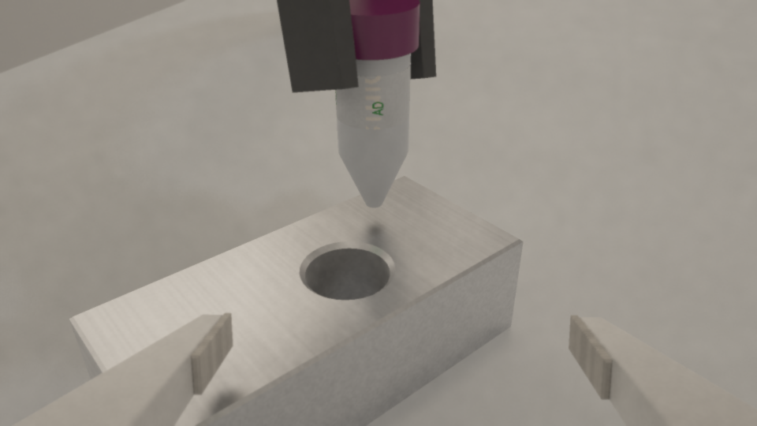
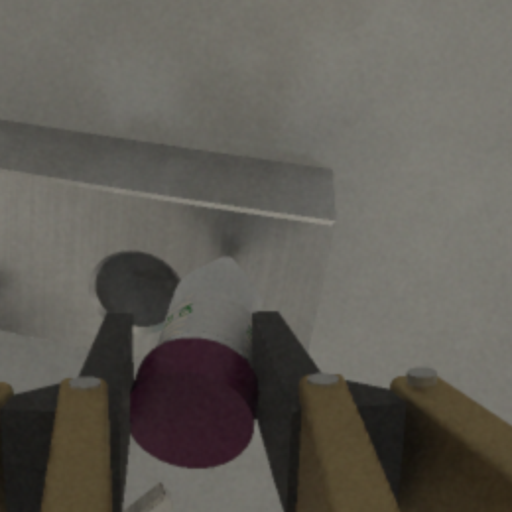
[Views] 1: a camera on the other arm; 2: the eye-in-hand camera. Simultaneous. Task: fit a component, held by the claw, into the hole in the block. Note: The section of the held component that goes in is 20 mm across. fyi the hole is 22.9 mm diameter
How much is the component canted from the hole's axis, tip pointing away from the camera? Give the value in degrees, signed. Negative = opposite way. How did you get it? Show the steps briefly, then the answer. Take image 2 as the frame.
If it were straight, the component would be seen about 30° from end-on
It's seen about 31° from end-on
Its rear end leans 31 - 30 = 1° away from the camera, so its tip points towards the camera
Final answer: -1
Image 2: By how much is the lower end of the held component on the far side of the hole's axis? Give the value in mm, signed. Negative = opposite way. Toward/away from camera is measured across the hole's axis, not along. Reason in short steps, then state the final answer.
Image 2: tip at [226, 265], hole at [136, 293]
Image 1: tip at [374, 203], hole at [347, 268]
Let g be the gap along the axis, d the offset away from image 2's camera, and s the offset to the right in image 2
s ≈ 19.5 mm
In image 2 it looks -14.2 mm out along the axis: 0.56 g + 0.83 d - 0.07 s = -14.2
In image 1 it looks 19.1 mm out along the axis: 0.79 g - 0.54 d + 0.28 s = 19.1
Solving: g = 4.6 mm, d = -18.6 mm
Final answer: -18.6
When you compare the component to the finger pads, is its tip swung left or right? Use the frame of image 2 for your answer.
right
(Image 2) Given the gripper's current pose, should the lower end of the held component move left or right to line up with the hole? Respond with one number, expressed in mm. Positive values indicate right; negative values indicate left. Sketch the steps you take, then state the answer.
Tip at [226, 265], hole at [136, 293]
Gap along the axis ≈ 4.6 mm
Pushed straight in, it lands at [228, 256]
Its miss has a component of 76.8 px right
Scale that way ≈ 3.93 px/mm
Offset = 76.8 / 3.93 = 19.5 mm
Final answer: -19.5
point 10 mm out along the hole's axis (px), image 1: [346, 238]
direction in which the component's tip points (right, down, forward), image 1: [0.01, 0.84, 0.55]
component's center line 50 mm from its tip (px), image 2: [195, 393]
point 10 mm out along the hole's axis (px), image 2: [128, 314]
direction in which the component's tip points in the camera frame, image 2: [0.19, -0.31, 0.93]
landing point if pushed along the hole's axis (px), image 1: [374, 216]
